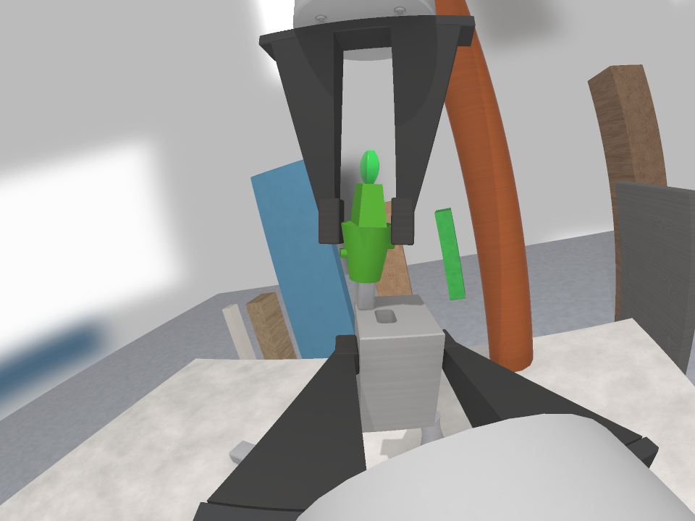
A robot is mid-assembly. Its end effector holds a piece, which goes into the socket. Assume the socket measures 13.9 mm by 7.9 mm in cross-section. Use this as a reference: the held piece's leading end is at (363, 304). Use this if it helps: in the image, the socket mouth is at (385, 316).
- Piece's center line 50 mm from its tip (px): (368, 187)
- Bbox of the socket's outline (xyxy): [373, 309, 398, 323]
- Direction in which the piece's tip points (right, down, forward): [-0.03, 0.97, 0.23]
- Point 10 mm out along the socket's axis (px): (385, 292)
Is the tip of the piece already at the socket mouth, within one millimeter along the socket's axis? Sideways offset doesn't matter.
Yes
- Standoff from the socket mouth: 0.4 mm
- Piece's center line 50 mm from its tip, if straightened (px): (361, 187)
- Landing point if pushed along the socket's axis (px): (363, 304)
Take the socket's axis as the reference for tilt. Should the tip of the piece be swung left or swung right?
It should be swung right.
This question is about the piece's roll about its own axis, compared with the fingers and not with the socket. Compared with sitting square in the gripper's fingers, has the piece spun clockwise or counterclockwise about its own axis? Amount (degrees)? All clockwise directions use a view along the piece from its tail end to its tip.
Counterclockwise, 20°
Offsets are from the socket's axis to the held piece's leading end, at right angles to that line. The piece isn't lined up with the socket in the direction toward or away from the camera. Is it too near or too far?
Too far
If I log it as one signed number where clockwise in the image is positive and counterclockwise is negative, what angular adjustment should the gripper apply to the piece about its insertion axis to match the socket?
6°
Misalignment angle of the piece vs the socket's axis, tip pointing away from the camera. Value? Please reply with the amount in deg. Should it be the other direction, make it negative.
-1
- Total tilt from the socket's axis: 3°
